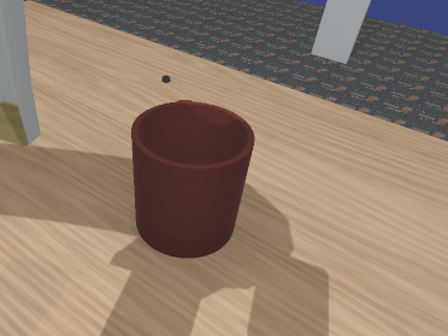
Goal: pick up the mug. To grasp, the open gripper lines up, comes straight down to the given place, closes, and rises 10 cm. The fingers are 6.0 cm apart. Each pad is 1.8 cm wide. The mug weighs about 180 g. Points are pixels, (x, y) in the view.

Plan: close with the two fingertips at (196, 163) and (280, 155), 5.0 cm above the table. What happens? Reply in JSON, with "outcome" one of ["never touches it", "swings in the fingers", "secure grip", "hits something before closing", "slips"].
{"outcome": "secure grip"}
